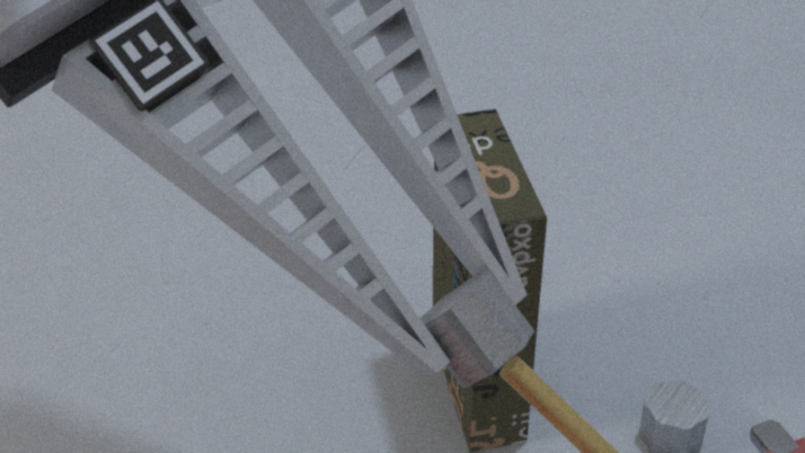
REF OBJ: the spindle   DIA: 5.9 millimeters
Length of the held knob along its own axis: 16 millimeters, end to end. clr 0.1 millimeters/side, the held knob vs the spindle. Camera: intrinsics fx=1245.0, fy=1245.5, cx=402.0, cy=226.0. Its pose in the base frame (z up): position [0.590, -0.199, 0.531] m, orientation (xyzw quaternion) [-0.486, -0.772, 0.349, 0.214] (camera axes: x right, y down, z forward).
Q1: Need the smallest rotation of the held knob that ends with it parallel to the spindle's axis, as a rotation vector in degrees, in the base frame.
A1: [3, 6, 8]
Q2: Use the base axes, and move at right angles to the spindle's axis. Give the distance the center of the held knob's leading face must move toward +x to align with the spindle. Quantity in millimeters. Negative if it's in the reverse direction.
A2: -3.3
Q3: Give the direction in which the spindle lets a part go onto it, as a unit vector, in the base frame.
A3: [0.00, 0.79, -0.62]
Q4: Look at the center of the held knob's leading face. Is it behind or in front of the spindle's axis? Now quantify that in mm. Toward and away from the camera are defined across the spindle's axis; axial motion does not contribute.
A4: in front, 4.2 mm
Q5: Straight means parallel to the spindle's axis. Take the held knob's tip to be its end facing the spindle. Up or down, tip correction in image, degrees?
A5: Up 10°
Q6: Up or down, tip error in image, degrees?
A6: Down 10°
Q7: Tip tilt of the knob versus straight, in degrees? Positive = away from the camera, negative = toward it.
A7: -4°
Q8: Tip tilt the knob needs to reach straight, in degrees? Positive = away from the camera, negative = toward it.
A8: +4°
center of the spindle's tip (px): x=509, y=365
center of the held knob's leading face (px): x=496, y=358
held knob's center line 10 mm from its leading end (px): x=469, y=321
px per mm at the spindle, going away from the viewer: 1.3
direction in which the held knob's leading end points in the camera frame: [0.60, 0.80, 0.07]
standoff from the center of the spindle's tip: 4.3 mm
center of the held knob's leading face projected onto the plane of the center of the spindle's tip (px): x=510, y=372
